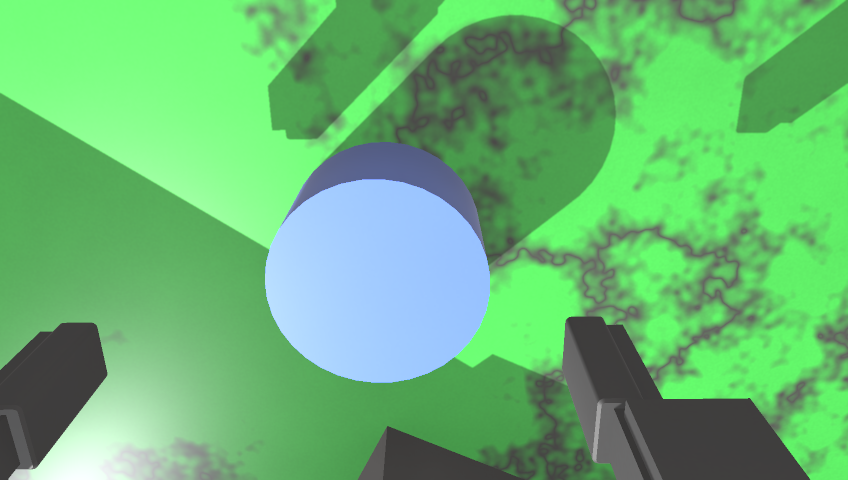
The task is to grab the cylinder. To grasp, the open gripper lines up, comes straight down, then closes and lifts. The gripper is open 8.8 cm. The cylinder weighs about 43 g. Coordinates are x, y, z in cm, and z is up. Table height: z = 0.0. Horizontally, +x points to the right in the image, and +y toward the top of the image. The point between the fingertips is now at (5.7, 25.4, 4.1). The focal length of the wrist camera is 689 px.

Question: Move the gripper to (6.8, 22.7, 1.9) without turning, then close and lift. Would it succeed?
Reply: No

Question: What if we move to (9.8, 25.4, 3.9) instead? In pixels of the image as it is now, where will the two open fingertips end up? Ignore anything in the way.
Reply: (316, 343) and (769, 338)

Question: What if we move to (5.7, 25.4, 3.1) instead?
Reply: (123, 325) and (554, 320)

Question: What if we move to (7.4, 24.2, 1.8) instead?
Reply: (228, 344) and (614, 340)

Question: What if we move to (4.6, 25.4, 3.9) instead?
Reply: (51, 344) and (504, 339)
